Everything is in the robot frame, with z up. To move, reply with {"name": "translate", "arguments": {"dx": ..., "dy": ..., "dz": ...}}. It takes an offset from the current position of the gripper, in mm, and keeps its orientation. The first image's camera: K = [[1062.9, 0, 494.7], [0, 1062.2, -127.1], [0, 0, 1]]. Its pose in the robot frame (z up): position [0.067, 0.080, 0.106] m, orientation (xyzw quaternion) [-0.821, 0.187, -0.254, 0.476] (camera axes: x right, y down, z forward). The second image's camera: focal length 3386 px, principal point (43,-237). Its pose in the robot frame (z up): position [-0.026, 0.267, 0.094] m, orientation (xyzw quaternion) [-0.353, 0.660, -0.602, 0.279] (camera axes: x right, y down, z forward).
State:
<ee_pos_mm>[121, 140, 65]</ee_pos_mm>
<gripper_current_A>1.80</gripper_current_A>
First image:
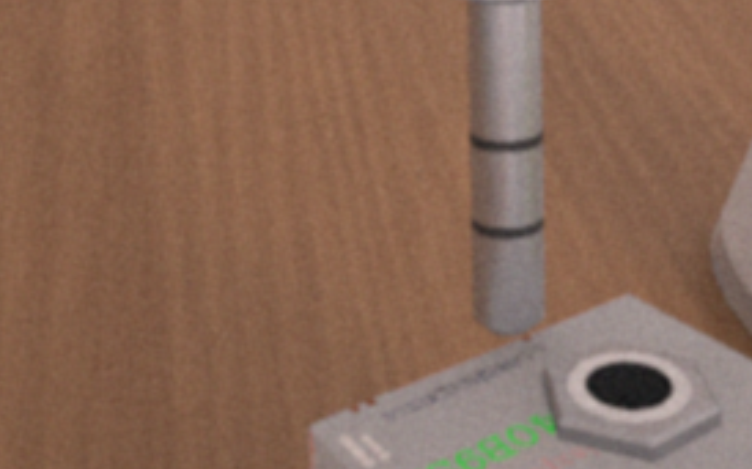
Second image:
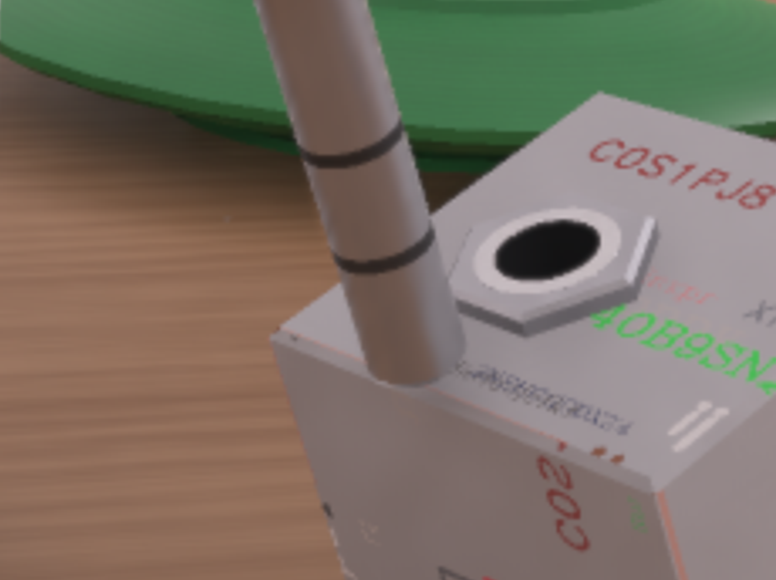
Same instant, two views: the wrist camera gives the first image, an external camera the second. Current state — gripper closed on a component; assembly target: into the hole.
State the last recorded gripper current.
1.80 A
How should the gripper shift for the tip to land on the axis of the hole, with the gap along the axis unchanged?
{"name": "translate", "arguments": {"dx": 2, "dy": -12, "dz": 6}}
